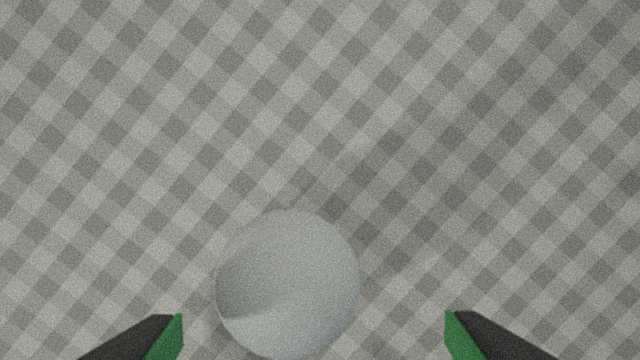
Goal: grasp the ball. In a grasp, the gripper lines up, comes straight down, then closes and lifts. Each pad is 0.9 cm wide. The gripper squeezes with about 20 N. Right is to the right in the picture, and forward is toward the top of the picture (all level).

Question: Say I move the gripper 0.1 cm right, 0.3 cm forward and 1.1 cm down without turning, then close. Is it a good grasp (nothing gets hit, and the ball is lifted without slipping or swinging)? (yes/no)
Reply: yes
